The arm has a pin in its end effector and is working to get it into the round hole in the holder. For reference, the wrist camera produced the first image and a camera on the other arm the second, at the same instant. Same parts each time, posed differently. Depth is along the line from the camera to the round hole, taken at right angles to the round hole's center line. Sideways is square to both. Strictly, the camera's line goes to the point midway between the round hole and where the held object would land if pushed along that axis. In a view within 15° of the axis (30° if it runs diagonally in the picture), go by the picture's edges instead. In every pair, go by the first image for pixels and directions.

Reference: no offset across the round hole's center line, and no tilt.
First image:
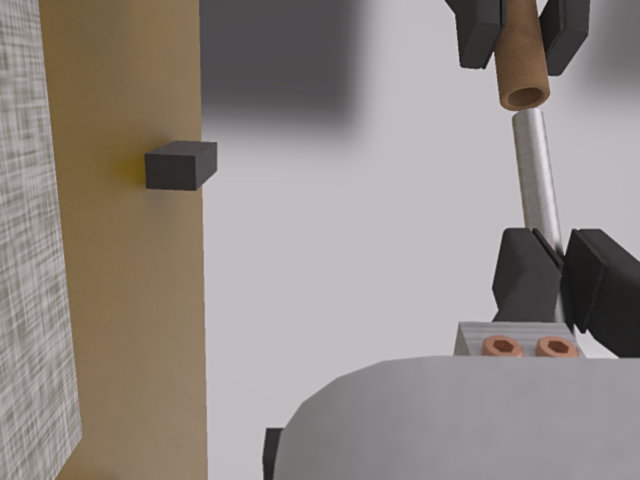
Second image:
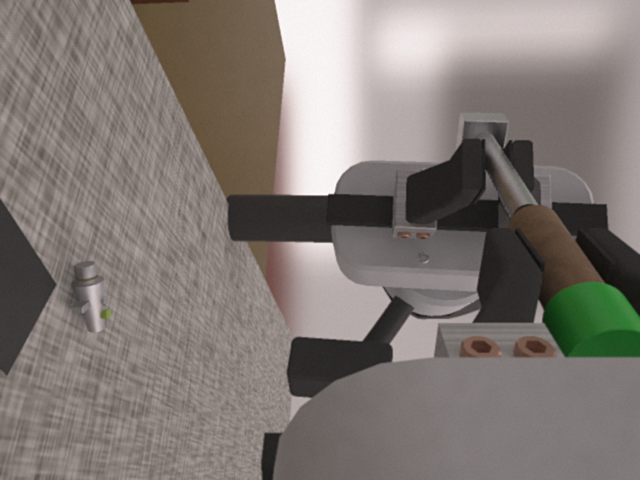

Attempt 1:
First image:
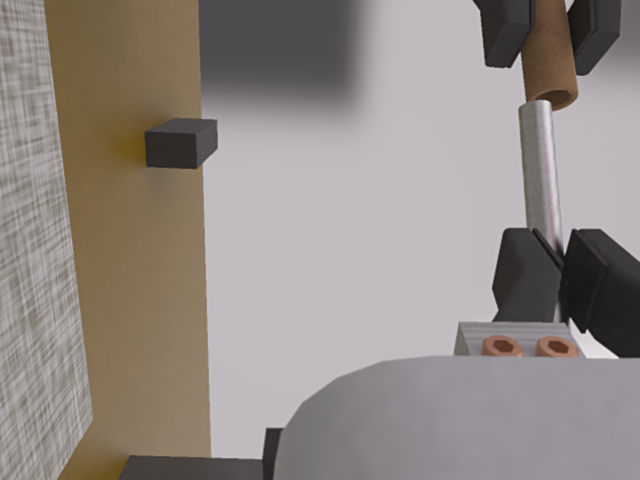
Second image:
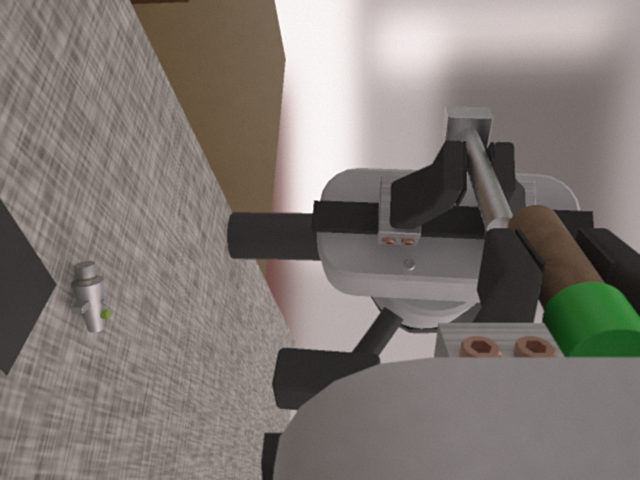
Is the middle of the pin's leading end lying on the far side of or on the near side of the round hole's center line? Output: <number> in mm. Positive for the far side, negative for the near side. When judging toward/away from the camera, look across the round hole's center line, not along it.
-5.8

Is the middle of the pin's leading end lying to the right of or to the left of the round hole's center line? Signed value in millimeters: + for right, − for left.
-4.3

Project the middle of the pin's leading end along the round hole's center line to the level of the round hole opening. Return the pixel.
(532,93)

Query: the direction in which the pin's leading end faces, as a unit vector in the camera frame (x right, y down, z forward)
[0.02, -0.98, 0.22]

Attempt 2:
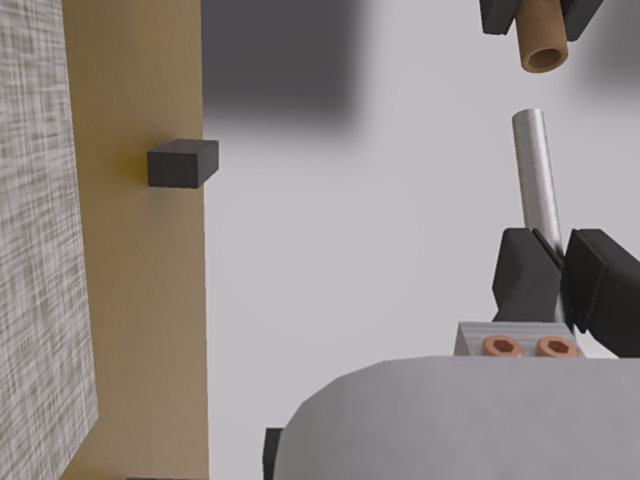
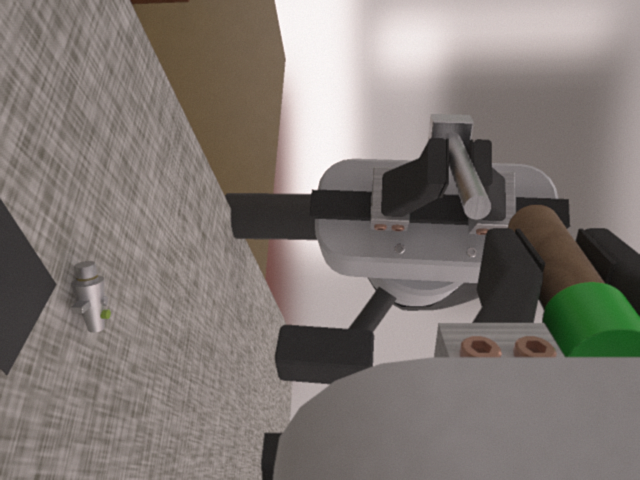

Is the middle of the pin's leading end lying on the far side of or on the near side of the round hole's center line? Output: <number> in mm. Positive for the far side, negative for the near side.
-8.9

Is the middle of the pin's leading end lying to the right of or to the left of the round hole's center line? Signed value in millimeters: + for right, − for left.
-6.4

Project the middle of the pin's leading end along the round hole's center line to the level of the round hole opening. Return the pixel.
(517,47)

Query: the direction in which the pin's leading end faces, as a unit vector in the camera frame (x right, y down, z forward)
[0.02, -0.94, 0.34]
